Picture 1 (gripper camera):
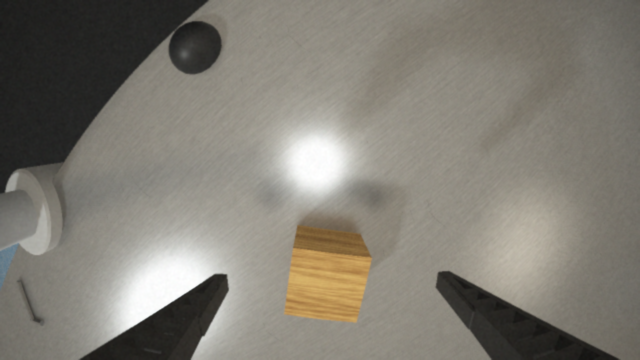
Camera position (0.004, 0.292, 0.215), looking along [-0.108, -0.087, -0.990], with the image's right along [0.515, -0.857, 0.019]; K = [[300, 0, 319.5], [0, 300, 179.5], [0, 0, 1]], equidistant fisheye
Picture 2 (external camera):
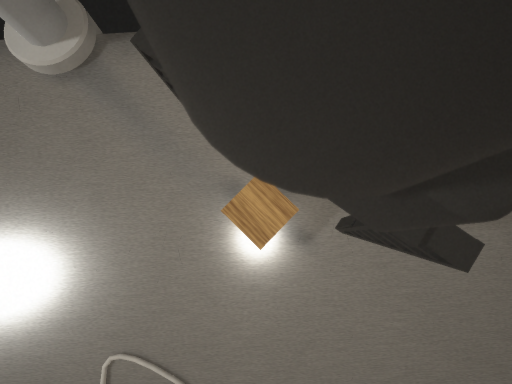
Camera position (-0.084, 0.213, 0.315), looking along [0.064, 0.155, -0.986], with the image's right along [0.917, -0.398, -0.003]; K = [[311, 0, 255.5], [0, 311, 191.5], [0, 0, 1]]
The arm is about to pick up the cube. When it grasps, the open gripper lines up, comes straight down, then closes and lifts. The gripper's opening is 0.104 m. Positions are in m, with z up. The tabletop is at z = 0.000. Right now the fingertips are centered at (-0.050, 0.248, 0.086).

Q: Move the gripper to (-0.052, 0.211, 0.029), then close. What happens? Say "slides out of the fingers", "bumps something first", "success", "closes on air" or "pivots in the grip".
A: bumps something first

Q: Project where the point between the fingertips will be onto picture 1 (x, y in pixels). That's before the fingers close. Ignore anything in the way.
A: (374, 272)

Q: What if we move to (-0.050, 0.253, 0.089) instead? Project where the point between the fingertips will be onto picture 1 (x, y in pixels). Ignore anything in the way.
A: (326, 283)

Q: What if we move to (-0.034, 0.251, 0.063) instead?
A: (343, 241)

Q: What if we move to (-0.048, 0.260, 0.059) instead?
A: (315, 251)

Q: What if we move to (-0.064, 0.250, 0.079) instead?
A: (315, 298)

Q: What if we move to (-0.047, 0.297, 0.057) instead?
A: (258, 215)

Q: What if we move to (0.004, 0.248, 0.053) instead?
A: (381, 180)
